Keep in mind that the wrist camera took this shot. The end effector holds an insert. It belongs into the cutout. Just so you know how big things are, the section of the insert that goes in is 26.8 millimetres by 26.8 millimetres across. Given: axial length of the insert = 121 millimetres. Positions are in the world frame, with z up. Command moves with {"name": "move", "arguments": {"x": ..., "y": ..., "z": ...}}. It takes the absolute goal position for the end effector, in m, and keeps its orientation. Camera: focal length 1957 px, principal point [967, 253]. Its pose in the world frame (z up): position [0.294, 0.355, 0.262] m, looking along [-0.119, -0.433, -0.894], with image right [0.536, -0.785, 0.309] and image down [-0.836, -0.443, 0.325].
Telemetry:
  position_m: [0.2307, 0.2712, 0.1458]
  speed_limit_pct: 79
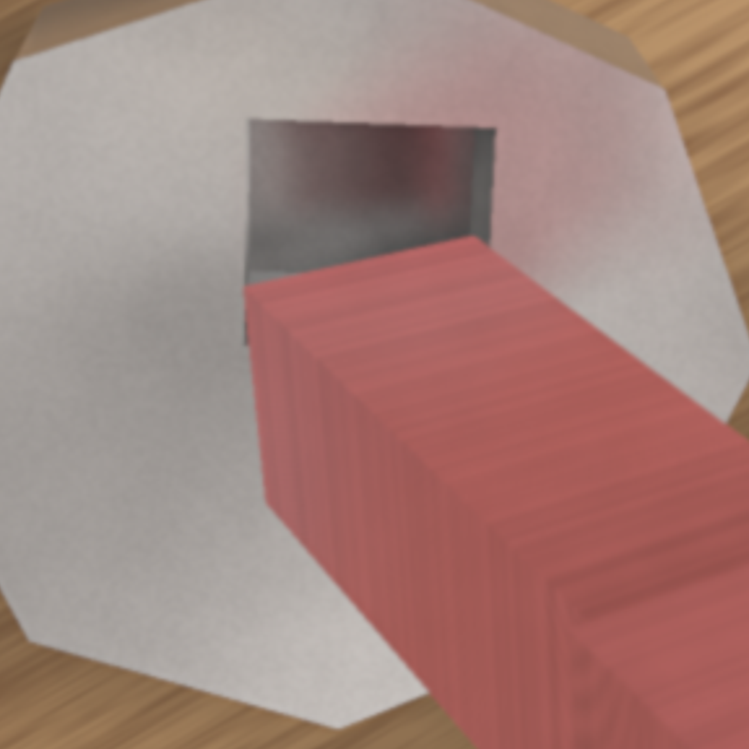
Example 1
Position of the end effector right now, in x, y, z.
[0.2307, 0.2712, 0.1458]
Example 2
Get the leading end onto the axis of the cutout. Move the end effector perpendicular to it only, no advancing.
{"name": "move", "arguments": {"x": 0.2401, "y": 0.2753, "z": 0.1458}}
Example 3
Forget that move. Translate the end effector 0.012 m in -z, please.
{"name": "move", "arguments": {"x": 0.2307, "y": 0.2712, "z": 0.1338}}
